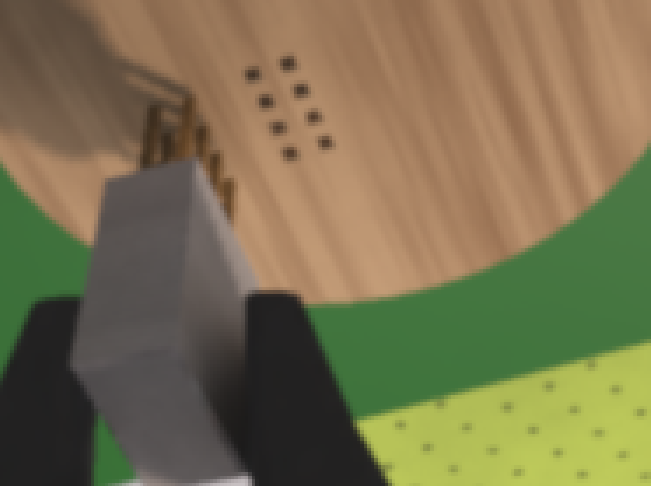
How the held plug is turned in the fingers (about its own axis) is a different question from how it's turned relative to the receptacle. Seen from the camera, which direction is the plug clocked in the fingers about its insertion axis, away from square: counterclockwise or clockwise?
counterclockwise
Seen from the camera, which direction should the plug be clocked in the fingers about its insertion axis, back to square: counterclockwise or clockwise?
clockwise
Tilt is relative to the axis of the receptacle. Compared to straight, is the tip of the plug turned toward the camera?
No
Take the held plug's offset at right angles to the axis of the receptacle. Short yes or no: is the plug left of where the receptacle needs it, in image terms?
Yes
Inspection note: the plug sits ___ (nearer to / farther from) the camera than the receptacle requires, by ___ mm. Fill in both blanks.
Farther from, 2.2 mm
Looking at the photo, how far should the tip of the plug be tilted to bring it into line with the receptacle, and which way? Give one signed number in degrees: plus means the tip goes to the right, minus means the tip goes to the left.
-5°
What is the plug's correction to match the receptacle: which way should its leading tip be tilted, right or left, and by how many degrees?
Left, 5 degrees
